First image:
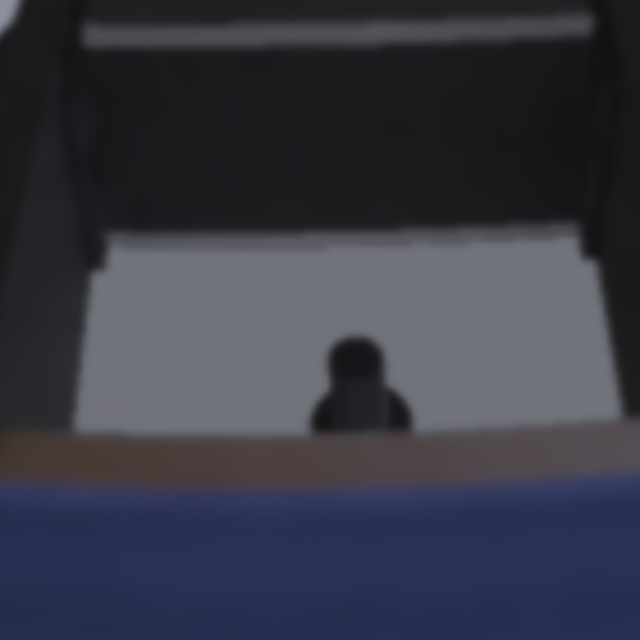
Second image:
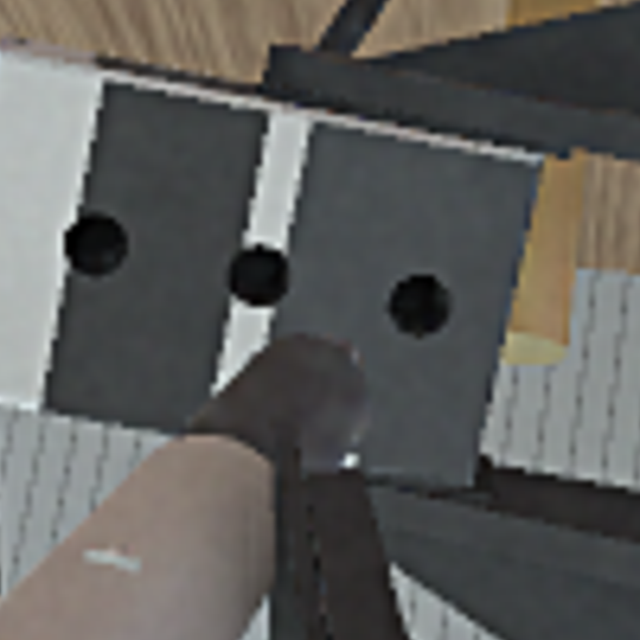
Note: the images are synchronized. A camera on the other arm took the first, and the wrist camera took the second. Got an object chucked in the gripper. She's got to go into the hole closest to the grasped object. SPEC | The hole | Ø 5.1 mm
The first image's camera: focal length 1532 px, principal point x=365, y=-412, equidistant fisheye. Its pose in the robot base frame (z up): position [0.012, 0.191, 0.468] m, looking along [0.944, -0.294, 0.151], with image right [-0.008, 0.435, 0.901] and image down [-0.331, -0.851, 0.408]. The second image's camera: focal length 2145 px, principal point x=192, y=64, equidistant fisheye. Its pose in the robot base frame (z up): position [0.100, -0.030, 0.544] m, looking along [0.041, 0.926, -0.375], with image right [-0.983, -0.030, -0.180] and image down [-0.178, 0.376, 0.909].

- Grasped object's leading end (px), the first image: x=355, y=357
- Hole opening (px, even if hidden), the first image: x=334, y=73
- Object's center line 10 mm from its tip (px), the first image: x=361, y=420
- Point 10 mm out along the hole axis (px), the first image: x=337, y=186
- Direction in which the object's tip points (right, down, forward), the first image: [-0.04, -0.88, -0.48]
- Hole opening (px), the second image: x=259, y=276
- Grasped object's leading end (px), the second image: x=329, y=366
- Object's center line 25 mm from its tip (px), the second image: x=258, y=457
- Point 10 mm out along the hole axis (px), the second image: x=268, y=300
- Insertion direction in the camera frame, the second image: [-0.03, -0.08, 1.00]
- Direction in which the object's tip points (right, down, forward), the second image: [0.22, -0.07, 0.97]
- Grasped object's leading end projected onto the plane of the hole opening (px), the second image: x=299, y=296
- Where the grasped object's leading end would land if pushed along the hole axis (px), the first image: x=349, y=99

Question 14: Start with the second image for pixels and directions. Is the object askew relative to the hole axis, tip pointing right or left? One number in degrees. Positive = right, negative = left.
15

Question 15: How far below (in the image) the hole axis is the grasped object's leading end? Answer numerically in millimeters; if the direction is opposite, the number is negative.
1.7

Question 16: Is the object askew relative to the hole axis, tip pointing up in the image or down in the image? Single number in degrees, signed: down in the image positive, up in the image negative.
1
